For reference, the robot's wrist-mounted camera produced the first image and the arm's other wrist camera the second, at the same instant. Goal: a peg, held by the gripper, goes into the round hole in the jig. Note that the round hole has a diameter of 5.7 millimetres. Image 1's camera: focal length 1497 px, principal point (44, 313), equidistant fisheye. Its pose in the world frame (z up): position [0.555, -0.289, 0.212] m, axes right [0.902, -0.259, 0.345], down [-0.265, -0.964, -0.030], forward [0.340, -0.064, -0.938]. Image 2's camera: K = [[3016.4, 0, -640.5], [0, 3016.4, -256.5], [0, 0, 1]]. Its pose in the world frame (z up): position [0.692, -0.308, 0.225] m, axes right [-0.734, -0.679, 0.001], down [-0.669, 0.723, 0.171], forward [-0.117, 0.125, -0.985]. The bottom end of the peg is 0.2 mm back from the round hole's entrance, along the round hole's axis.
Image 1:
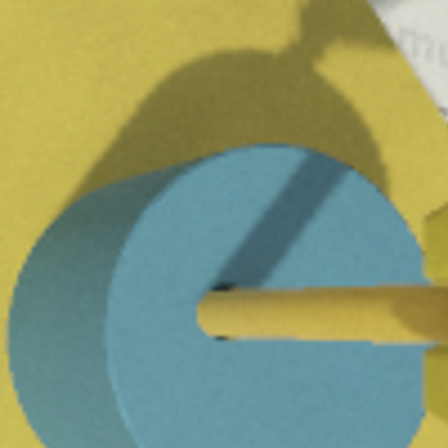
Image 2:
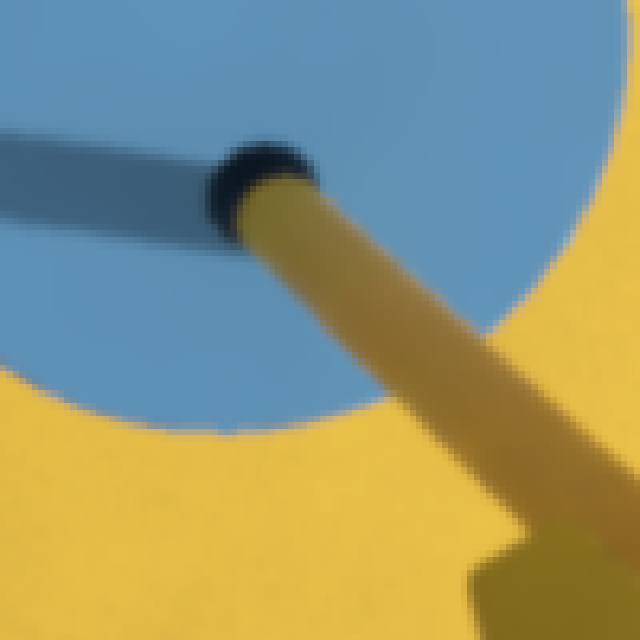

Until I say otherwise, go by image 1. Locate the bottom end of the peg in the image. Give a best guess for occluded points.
(215, 313)
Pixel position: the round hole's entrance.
(228, 311)
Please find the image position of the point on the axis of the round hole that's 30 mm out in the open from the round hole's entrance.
(389, 300)
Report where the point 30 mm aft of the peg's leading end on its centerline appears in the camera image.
(376, 313)
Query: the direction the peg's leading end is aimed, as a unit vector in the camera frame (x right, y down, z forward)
[-0.35, 0.00, 0.94]
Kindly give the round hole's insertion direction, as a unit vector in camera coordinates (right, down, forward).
[-0.35, 0.03, 0.94]
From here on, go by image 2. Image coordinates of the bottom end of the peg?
(281, 219)
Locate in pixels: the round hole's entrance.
(262, 196)
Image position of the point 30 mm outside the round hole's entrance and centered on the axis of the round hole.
(474, 424)
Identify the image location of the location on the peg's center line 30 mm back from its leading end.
(516, 442)
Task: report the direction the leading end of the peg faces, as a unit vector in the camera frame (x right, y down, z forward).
[-0.03, -0.16, 0.99]
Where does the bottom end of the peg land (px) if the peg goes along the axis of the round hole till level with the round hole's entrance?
(280, 218)
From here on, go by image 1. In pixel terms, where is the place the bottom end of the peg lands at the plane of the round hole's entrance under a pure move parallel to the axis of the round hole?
(214, 313)
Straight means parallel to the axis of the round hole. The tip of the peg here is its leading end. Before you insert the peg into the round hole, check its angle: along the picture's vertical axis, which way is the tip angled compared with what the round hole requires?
Up
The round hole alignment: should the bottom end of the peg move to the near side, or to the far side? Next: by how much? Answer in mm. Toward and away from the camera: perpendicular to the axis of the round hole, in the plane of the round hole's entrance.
far side, 2 mm
